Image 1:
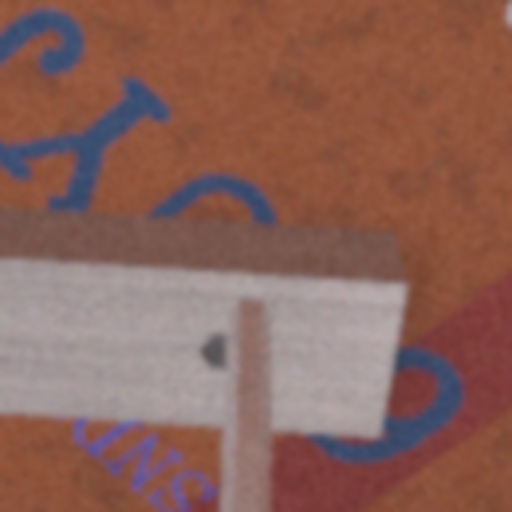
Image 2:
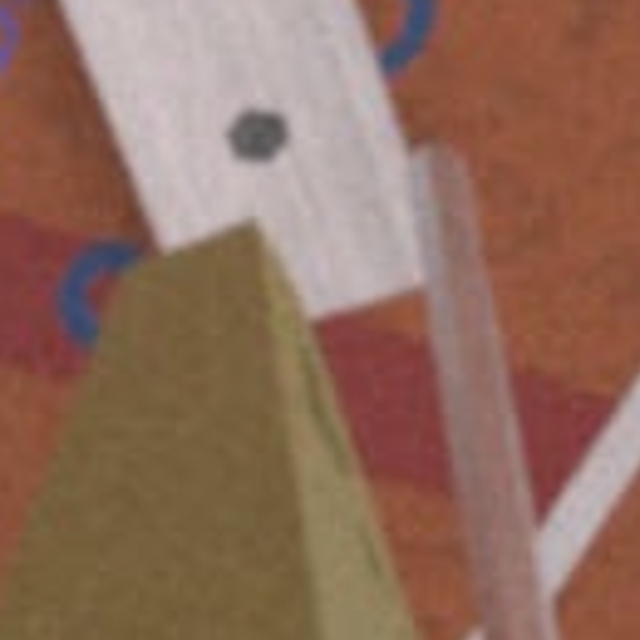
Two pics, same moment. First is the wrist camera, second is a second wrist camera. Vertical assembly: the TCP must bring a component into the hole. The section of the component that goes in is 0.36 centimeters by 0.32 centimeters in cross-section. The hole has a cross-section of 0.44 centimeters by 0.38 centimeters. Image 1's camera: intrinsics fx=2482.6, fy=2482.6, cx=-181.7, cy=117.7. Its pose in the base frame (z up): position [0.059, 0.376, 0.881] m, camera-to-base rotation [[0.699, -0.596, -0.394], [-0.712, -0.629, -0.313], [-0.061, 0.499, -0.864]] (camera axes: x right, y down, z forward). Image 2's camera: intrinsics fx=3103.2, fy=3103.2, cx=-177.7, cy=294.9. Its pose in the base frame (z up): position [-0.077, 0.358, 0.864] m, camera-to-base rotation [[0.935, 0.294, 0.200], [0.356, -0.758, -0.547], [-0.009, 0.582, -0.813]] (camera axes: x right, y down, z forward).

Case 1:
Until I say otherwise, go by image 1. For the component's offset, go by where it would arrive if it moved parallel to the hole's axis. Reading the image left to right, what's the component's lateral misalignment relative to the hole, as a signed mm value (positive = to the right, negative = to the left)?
+2.7 mm
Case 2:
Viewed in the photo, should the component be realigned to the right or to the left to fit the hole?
Left
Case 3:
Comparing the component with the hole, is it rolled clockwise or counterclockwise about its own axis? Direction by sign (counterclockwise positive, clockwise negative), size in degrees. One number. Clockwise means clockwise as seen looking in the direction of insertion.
6
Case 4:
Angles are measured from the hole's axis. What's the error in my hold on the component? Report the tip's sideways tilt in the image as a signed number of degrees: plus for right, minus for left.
6°
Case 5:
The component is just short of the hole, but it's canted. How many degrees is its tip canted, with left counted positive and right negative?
-6°
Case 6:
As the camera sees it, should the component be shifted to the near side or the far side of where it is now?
the far side
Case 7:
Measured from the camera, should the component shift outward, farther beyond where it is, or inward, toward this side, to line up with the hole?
Outward
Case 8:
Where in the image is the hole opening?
(223, 351)
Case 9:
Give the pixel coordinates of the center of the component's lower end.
(250, 313)
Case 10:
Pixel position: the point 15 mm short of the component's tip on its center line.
(247, 426)
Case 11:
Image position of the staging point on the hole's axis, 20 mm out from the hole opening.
(243, 494)
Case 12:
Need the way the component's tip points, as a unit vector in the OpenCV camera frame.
[0.16, -0.53, 0.84]
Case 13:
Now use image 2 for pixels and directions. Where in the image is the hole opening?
(258, 136)
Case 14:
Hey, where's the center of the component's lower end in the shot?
(435, 167)
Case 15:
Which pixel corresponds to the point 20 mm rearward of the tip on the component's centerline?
(466, 343)
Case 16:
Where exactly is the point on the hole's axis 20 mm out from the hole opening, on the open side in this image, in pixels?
(294, 324)
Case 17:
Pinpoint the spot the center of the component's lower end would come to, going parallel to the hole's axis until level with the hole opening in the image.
(414, 91)
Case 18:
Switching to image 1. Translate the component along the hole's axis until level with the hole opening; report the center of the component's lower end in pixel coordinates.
(241, 257)
